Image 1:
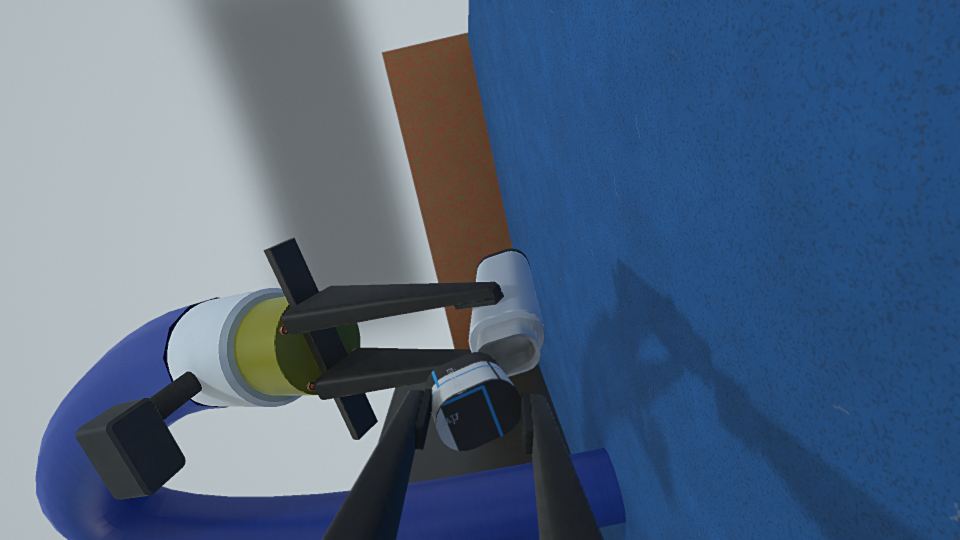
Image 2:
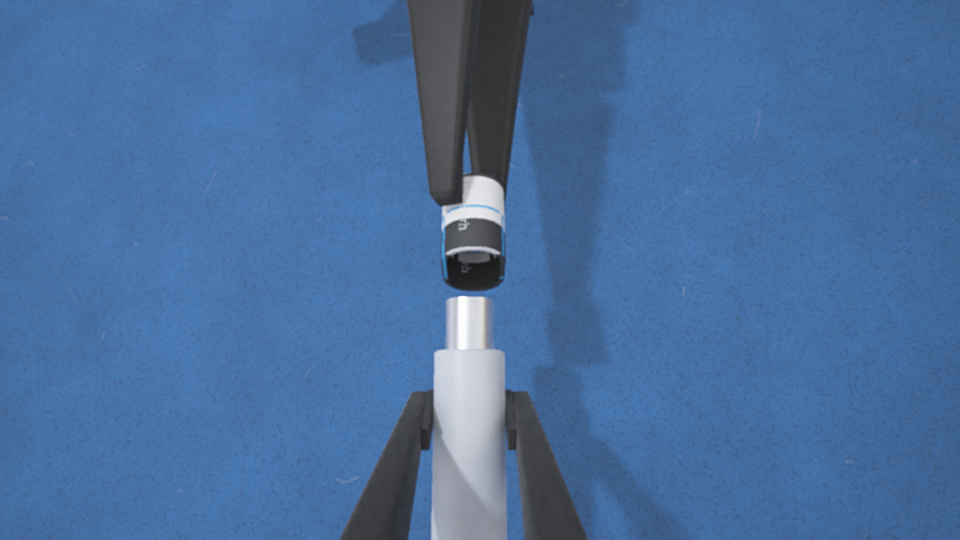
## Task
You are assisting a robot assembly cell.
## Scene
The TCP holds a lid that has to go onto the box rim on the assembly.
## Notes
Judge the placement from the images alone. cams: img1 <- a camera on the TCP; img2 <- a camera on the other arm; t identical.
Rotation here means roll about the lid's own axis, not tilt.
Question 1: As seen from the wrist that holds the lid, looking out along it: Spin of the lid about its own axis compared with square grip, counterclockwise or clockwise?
Counterclockwise

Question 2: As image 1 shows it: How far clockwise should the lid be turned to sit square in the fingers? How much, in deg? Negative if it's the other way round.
22
